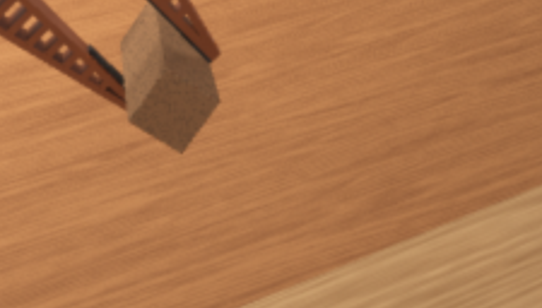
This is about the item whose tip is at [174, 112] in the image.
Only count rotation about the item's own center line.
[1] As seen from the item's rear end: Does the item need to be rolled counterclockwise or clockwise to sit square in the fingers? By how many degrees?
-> 13 degrees counterclockwise
